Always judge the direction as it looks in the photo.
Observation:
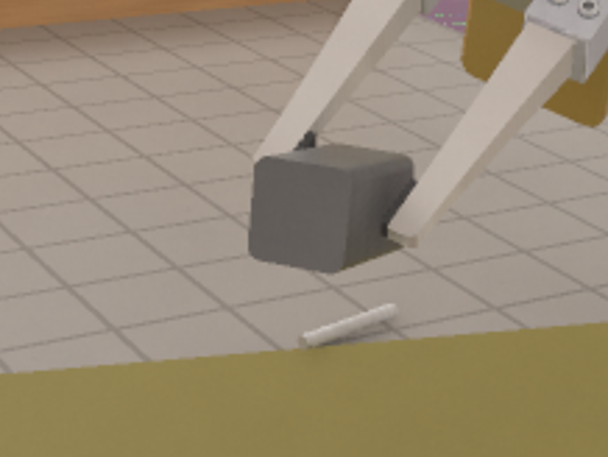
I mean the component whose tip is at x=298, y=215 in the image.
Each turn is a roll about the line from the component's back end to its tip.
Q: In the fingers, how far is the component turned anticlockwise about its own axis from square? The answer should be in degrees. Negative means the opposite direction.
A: 15
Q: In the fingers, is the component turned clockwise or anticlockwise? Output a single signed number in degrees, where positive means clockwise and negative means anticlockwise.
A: -15
